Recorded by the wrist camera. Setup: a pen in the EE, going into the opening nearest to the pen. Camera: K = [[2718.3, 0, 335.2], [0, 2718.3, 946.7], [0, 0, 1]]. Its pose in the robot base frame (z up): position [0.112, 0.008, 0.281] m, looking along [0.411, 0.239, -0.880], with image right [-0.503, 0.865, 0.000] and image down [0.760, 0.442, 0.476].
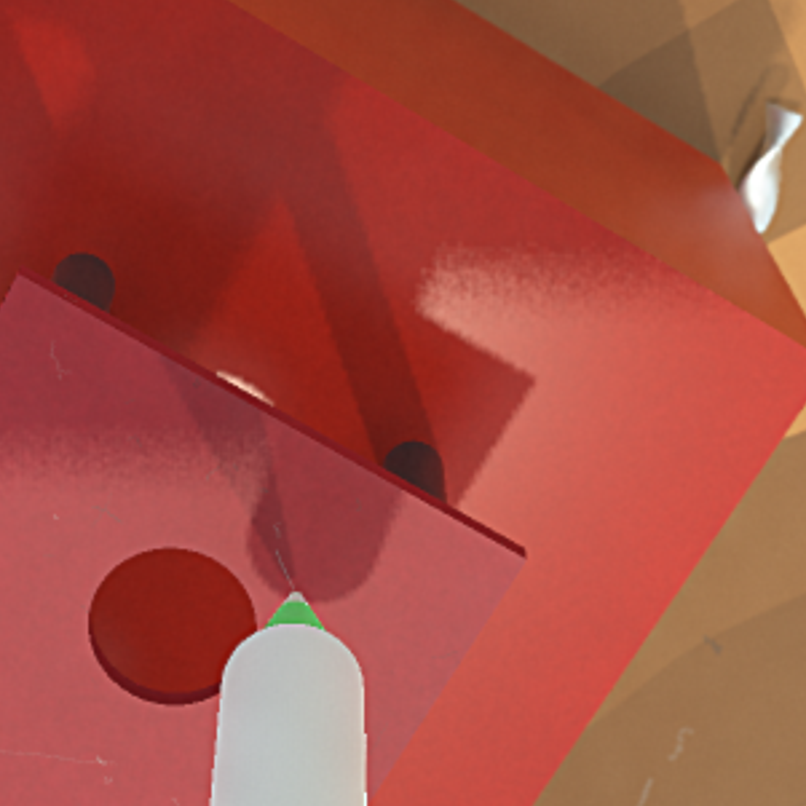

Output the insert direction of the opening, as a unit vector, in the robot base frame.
[0.00, 0.00, -1.00]
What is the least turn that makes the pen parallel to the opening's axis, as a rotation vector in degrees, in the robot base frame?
[0, 0, 0]
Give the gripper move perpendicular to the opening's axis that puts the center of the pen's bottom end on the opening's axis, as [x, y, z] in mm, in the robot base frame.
[6.9, -6.4, 0.0]
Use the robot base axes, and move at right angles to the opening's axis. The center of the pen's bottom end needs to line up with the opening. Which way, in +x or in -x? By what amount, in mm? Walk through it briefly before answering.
Move right ≈ -8.7 mm, along [-0.41, 0.91, 0.00]
Move away from the camera ≈ 3.6 mm, along [0.91, 0.41, 0.00]
x: -8.7 × -0.41 + 3.6 × 0.91 = 6.8 mm
Answer: +x, 6.8 mm
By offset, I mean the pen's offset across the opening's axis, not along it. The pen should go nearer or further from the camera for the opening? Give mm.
Further, 3.6 mm.
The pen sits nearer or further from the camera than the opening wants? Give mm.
Nearer, 3.6 mm.
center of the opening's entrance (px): (172, 627)
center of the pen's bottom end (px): (295, 597)
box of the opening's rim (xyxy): [88, 548, 256, 704]
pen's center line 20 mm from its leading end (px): (291, 709)
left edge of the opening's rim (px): (88, 619)
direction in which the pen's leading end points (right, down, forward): [0.00, -0.48, 0.88]
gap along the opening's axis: 1.1 mm
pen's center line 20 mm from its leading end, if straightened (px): (291, 709)
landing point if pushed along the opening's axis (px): (296, 592)
